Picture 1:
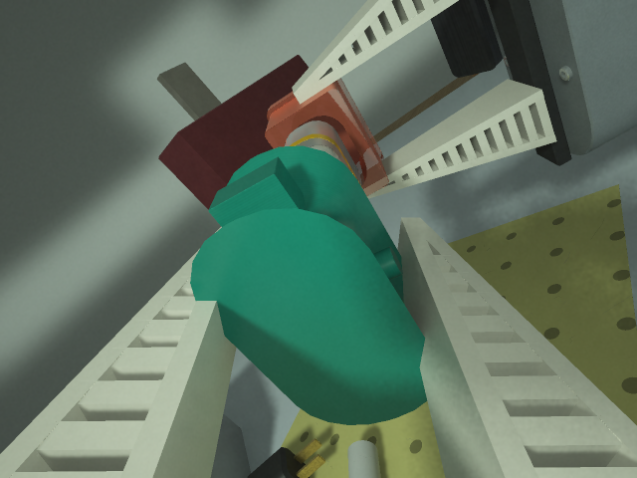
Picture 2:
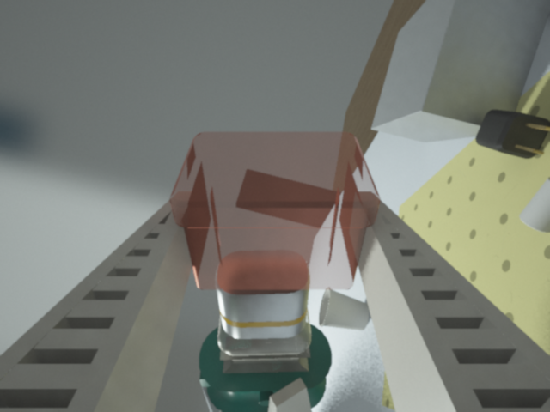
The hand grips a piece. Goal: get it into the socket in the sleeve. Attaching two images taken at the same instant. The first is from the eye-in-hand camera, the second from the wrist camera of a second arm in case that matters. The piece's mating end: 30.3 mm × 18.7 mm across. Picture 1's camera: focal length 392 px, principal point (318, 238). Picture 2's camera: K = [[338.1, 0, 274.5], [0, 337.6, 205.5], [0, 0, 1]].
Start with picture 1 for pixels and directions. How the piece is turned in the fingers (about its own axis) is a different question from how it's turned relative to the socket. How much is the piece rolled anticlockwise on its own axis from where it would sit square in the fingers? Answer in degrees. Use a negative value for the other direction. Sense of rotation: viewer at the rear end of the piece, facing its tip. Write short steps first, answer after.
Across its tip, its midline runs from (301, 175) to (346, 150)
Square in the fingers, that would run from (297, 163) to (349, 162)
So it's rolled about 29° anticlockwise
Answer: 29
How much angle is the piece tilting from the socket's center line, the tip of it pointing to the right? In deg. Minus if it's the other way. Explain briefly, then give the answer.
Tip at (323, 163)
50 mm back along its center line: (325, 247)
If it were straight, that would be at (328, 245)
The difference has a component of 3.6 px to the left
At about 4.25 px/mm, that's 3.6 / 4.25 = 0.8 mm
Its rear end leans asin(0.8 / 50) = 1° that way, so its tip points to the right
Answer: 1
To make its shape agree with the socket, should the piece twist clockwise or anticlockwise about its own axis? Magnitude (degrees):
anticlockwise, 2°
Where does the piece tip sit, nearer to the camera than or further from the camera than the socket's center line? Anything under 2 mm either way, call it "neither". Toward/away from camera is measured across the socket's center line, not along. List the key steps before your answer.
Picture 1: tip at (323, 163), socket at (329, 159)
Picture 2: tip at (262, 270), socket at (274, 248)
Let g be the gap along the axis, d the offset away from picture 1's camera, and s the offset to the right in picture 1
s ≈ -2.1 mm
In picture 1 it looks 0.8 mm out along the axis: 0.38 g + 0.93 d + 0.02 s = 0.8
In picture 2 it looks 7.0 mm out along the axis: 0.69 g - 0.32 d + 0.65 s = 7.0
Solving: g = 10.5 mm, d = -3.4 mm
Answer: nearer
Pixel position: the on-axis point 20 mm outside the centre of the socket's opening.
(331, 183)
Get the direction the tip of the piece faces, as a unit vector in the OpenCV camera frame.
[0.00, -0.56, 0.83]
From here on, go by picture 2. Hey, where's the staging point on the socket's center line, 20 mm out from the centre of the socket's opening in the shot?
(274, 290)
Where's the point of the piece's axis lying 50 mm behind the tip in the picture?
(265, 348)
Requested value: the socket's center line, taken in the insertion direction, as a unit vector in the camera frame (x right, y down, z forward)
[0.00, -0.78, -0.63]
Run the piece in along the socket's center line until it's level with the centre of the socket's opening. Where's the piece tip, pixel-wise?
(261, 247)
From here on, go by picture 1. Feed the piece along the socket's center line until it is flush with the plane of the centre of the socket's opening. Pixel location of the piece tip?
(322, 151)
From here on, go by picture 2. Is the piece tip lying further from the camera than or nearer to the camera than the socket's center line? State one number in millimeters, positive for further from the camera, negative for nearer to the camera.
0.5
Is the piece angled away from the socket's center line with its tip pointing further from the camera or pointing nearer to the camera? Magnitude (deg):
nearer, 1°
